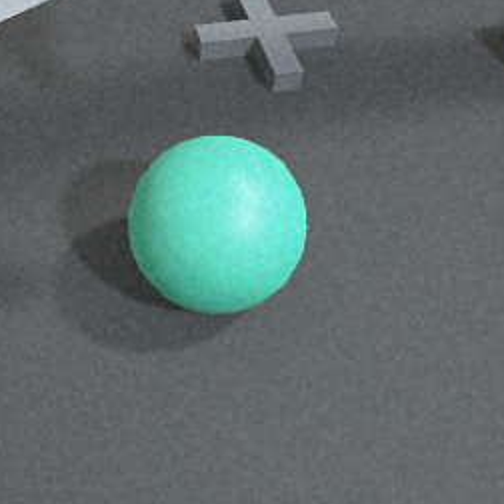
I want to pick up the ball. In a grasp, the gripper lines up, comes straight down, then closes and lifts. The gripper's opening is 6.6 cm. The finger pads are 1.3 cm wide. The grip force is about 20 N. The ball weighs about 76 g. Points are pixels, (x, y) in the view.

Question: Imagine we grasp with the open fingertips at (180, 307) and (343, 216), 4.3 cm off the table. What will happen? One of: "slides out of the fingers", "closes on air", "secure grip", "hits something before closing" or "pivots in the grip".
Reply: slides out of the fingers
